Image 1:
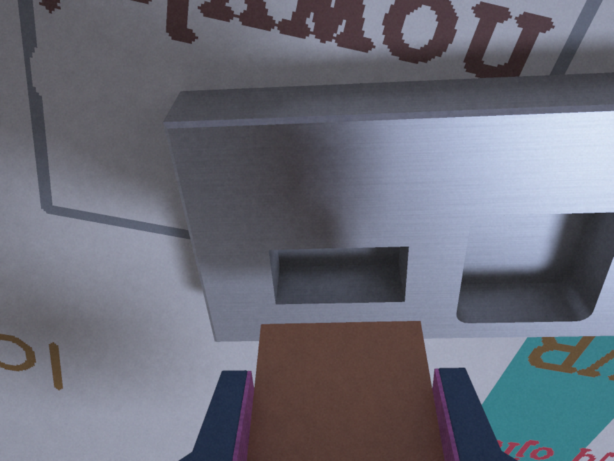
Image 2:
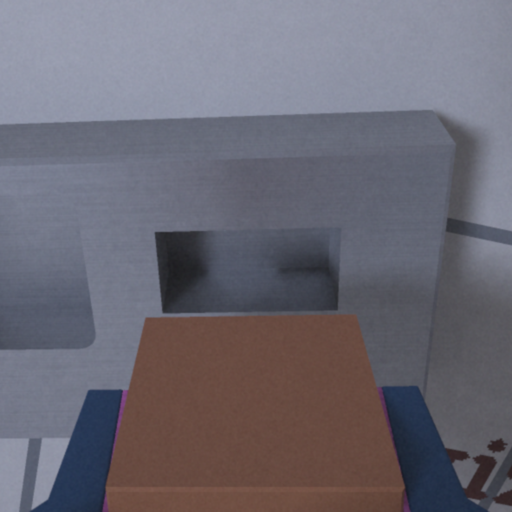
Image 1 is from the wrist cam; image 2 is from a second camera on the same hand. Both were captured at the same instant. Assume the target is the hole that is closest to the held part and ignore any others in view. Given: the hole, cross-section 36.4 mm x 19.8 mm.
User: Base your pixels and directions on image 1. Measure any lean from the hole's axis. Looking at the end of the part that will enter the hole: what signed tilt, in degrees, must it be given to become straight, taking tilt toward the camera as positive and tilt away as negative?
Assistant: -6°
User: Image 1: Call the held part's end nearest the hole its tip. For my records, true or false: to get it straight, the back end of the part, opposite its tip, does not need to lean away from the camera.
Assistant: True
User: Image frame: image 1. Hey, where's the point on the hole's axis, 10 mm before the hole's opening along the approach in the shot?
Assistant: [339, 303]
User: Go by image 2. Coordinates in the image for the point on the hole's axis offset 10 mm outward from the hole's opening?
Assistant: [249, 301]
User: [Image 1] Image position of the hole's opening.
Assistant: [339, 276]
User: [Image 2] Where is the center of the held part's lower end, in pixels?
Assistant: [251, 361]
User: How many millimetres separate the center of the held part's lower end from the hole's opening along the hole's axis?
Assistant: 25.4 mm
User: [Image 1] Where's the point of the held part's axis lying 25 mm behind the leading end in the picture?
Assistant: [344, 452]
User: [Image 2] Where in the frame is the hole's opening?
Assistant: [248, 272]
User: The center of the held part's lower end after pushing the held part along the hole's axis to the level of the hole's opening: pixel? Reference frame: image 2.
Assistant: [248, 277]
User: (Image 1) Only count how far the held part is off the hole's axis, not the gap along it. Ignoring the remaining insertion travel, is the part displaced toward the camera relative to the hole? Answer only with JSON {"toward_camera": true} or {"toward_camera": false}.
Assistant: {"toward_camera": true}
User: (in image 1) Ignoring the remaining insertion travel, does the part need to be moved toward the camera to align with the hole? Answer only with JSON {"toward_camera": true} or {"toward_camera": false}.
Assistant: {"toward_camera": false}
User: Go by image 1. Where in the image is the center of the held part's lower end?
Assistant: [340, 345]
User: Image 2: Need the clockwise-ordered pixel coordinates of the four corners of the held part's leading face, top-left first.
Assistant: [145, 316], [355, 313], [352, 404], [153, 405]
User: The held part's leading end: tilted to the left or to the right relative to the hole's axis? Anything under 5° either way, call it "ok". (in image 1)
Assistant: ok
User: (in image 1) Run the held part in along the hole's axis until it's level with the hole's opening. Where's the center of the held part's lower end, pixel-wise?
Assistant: [338, 273]
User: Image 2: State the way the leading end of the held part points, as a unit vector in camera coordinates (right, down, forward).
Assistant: [0.05, -0.38, 0.93]
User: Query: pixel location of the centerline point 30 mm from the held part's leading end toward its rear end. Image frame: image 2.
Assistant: [253, 492]
